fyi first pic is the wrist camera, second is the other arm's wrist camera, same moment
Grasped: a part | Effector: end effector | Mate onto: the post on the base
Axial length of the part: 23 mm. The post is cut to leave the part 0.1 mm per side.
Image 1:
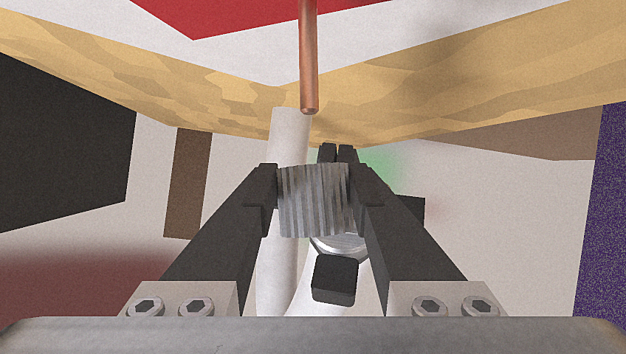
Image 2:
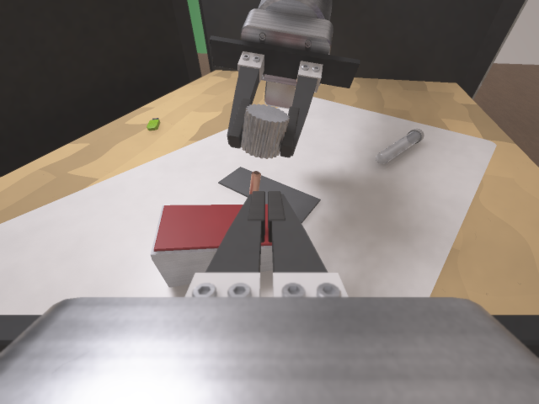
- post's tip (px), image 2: (256, 172)
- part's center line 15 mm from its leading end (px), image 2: (265, 126)
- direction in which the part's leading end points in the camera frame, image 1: [-0.09, -1.00, 0.04]
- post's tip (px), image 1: (309, 113)
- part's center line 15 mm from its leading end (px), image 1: (315, 208)
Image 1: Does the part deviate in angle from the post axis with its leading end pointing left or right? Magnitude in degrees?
4° left
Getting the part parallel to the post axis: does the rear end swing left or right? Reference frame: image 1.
left
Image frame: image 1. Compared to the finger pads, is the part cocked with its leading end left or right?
left
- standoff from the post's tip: 19 mm
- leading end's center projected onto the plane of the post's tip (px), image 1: (310, 113)
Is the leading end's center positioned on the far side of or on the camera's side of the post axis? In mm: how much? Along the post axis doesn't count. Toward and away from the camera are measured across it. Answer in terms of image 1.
0 mm
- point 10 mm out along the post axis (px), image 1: (310, 141)
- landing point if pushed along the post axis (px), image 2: (257, 172)
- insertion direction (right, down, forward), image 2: [-0.14, 0.76, 0.64]
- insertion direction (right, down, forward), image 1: [-0.02, -1.00, 0.04]
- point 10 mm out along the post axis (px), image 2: (258, 160)
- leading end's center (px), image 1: (311, 166)
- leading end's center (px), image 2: (260, 148)
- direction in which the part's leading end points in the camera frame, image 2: [-0.21, 0.74, 0.64]
